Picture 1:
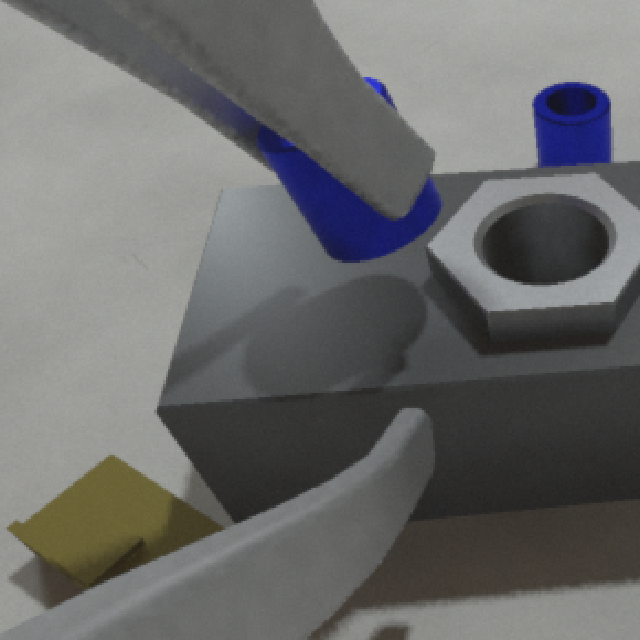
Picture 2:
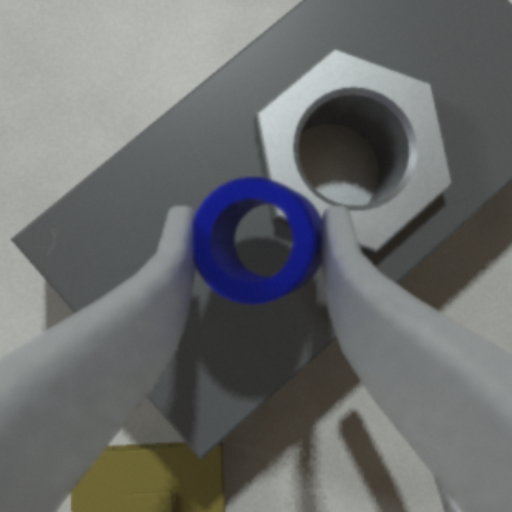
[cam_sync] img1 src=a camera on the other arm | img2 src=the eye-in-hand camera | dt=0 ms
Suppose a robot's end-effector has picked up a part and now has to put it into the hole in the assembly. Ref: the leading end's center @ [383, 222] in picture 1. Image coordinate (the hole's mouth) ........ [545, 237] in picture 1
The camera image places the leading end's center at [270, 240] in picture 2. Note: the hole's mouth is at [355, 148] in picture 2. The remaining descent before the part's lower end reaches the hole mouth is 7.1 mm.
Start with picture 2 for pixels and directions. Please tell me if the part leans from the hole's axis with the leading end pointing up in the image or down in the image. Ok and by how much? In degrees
Up, 5°
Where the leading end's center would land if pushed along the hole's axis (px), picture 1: [394, 258]

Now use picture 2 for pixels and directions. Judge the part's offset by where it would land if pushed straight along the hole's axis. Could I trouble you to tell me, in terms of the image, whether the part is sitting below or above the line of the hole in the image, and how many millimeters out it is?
Below, 18.0 mm

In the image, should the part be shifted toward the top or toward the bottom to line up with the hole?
Toward the top

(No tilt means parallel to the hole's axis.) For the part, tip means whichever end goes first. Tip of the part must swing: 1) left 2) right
1

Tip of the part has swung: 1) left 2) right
2
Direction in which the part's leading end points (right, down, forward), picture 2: [0.17, 0.01, 0.98]
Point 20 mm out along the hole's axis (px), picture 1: [533, 127]
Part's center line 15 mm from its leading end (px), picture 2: [255, 240]
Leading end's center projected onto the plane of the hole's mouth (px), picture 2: [266, 243]

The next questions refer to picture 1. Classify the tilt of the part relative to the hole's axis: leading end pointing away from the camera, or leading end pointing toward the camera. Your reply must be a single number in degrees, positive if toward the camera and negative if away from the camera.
8

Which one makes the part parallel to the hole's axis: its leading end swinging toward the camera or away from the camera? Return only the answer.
Away

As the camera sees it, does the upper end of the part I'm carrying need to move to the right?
Yes

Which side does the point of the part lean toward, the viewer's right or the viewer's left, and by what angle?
The viewer's right, 13°
